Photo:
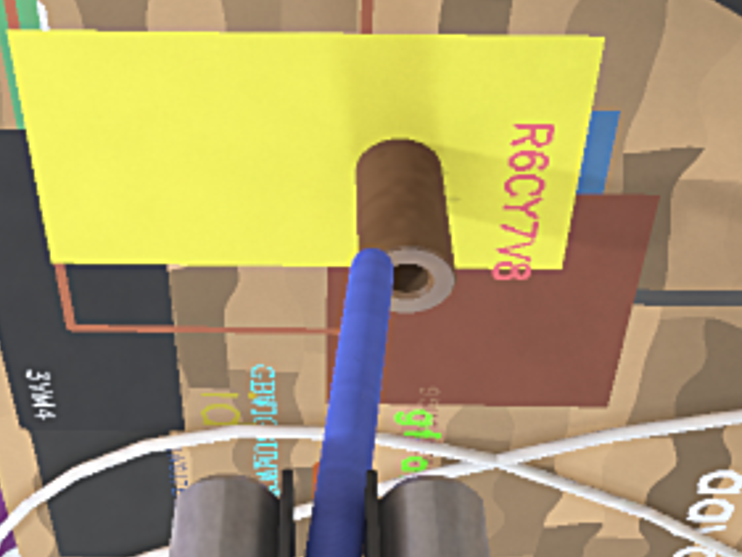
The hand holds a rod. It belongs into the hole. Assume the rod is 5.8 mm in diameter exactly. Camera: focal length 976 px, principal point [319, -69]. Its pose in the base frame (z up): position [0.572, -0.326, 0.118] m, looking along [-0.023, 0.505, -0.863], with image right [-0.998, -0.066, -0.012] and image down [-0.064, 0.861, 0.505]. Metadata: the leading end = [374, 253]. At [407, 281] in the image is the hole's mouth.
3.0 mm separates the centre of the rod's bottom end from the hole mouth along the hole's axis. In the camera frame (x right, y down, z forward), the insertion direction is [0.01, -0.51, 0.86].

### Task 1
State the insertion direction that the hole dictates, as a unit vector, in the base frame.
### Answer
[0.00, 0.00, -1.00]

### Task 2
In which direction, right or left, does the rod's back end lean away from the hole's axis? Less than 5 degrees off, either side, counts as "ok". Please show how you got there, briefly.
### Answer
Leading end at [374, 253]
30 mm back along its center line: [345, 469]
If it were straight, that would be at [384, 470]
The difference has a component of 39.2 px left
At about 9.13 px/mm, that's 39.2 / 9.13 = 4.3 mm
Its back end leans asin(4.3 / 30) = 8° that way, so its leading end points right
So: left

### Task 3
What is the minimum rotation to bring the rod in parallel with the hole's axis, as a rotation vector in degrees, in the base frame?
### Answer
[1, -8, 0]

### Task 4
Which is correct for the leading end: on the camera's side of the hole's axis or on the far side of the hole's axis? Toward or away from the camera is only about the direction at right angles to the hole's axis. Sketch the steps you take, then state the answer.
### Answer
Leading end at [374, 253], hole at [407, 281]
Gap along the axis ≈ 3.0 mm
Pushed straight in, it lands at [373, 236]
Its miss has a component of 47.2 px towards the camera
Scale that way ≈ 4.92 px/mm
Offset = 47.2 / 4.92 = 9.6 mm
So: camera's side

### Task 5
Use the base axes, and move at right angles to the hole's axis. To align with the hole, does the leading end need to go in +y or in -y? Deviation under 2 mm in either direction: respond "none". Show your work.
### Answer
Move right ≈ 4.3 mm, along [-0.99, -0.15, 0.00]
Move away from the camera ≈ 9.6 mm, along [-0.15, 0.99, 0.00]
y: 4.3 × -0.15 + 9.6 × 0.99 = 8.9 mm
So: +y

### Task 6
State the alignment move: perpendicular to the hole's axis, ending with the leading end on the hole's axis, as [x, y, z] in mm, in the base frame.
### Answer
[-5.7, 8.8, 0.0]

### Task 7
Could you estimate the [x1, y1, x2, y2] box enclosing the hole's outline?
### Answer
[385, 266, 429, 296]

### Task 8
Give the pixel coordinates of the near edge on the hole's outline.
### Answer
[406, 266]

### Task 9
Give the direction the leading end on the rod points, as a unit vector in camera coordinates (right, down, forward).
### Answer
[0.15, -0.51, 0.84]
